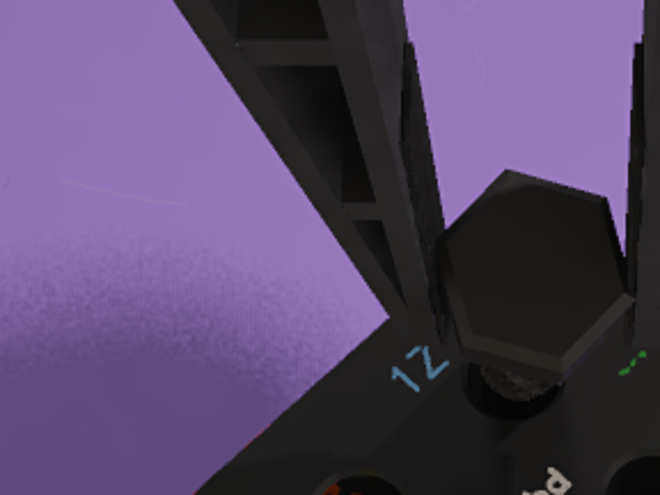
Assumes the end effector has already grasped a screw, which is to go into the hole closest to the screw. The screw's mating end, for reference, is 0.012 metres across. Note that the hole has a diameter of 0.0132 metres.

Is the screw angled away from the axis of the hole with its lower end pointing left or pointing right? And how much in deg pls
Left, 3 degrees
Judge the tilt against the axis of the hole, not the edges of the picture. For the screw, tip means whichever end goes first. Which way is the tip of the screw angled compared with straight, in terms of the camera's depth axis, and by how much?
Away from the camera, 17°
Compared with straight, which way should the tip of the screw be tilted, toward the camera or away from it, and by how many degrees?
Toward the camera, 17°
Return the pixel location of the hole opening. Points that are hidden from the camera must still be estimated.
[513, 374]
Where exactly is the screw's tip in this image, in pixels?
[520, 357]
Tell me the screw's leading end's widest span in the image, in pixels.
86 px
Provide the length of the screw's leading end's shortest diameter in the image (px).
84 px
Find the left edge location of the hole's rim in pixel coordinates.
[466, 379]
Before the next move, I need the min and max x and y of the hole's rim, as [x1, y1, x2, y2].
[466, 332, 560, 417]
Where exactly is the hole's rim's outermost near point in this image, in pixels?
[518, 417]
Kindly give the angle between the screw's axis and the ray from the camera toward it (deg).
12 degrees
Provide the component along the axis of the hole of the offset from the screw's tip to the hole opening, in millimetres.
5 mm
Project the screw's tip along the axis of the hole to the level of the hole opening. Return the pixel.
[521, 374]
